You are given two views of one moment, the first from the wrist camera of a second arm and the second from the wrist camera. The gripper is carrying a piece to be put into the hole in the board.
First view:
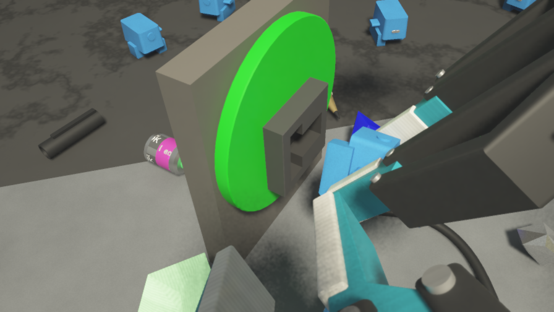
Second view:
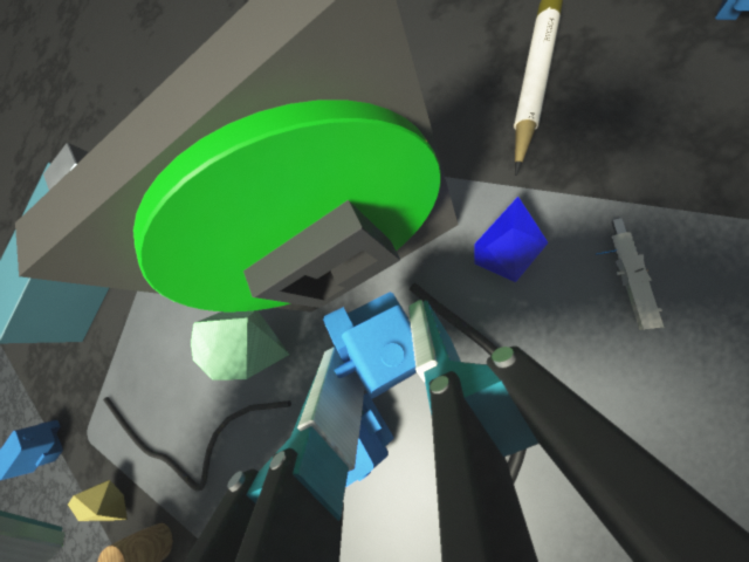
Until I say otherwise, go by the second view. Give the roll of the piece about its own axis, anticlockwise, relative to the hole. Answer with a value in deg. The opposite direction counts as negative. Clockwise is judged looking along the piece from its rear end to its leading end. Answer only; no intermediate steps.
-26
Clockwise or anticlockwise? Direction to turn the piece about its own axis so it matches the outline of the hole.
anticlockwise
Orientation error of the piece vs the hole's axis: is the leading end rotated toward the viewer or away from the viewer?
away
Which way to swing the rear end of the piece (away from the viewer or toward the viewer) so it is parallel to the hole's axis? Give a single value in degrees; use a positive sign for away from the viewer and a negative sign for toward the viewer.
4
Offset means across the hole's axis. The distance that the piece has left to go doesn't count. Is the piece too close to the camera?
No.
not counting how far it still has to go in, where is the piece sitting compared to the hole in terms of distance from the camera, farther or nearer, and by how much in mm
farther, 6.6 mm
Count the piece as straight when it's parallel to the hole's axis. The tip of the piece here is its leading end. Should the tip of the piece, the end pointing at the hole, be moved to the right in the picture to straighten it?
Yes
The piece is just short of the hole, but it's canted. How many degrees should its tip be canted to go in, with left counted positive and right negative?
-4°
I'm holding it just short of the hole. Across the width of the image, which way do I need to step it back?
To the left.
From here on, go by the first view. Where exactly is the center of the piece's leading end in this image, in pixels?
(332, 160)
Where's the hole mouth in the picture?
(306, 141)
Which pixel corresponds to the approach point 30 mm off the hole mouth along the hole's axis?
(357, 161)
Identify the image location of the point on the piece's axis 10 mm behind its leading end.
(350, 165)
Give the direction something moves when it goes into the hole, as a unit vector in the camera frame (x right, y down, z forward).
[-0.84, -0.36, 0.39]
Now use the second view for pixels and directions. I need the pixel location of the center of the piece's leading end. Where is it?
(359, 312)
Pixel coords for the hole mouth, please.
(336, 276)
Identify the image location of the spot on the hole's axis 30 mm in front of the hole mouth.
(367, 345)
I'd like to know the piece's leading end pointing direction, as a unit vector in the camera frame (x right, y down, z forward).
[-0.47, -0.80, 0.37]
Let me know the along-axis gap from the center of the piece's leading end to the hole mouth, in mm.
15.7
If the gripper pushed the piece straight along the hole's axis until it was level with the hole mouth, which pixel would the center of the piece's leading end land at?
(344, 279)
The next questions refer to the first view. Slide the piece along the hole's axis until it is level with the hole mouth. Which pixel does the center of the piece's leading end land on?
(306, 150)
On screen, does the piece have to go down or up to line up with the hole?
Up
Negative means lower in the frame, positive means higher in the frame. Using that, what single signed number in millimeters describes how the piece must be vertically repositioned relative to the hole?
+4.5 mm
